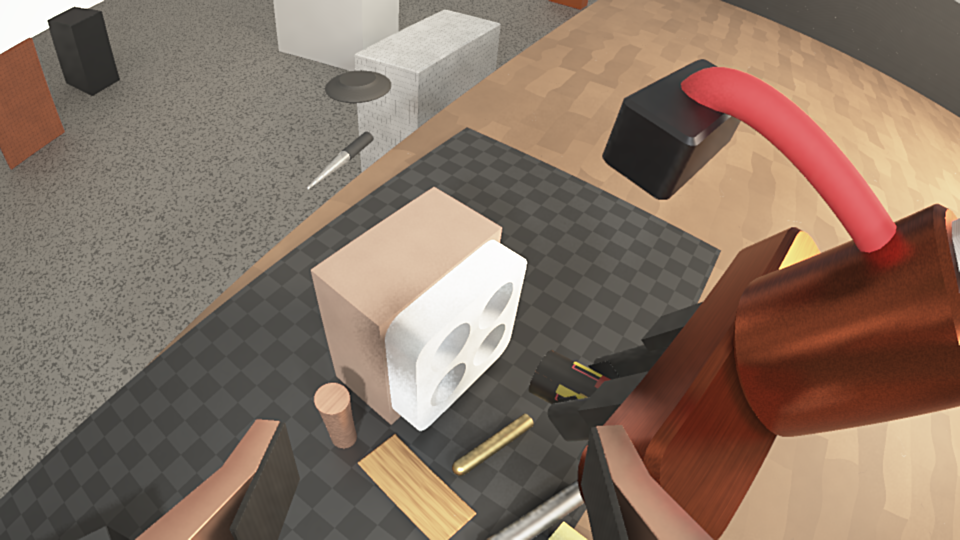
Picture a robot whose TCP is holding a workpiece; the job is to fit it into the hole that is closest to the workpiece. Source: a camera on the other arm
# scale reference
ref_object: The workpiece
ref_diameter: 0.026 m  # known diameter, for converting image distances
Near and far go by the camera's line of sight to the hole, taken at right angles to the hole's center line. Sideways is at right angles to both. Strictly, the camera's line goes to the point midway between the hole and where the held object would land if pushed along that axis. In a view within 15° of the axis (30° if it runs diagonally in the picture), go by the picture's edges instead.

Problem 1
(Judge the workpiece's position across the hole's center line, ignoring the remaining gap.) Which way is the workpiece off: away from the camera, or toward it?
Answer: toward

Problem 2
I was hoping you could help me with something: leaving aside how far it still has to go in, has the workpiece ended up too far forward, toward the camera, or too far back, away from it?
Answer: forward

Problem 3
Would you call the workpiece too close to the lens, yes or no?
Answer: Yes

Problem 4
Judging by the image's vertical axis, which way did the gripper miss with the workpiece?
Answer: Up

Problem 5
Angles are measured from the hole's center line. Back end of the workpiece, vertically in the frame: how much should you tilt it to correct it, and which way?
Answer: 7°, down
